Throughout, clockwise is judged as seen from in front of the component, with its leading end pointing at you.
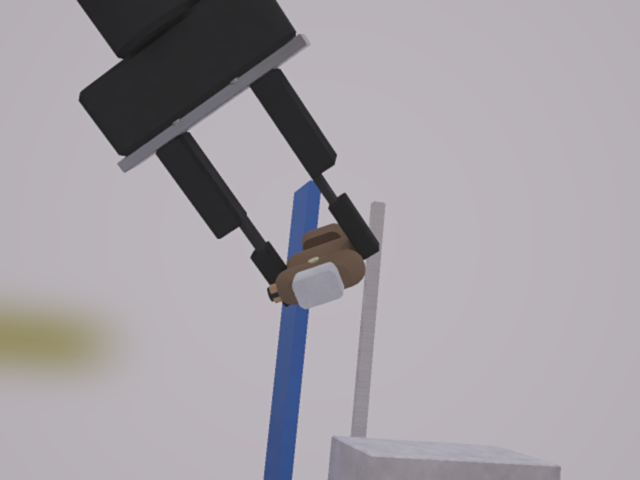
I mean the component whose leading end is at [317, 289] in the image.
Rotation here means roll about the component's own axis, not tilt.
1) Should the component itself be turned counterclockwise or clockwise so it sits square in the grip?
Counterclockwise
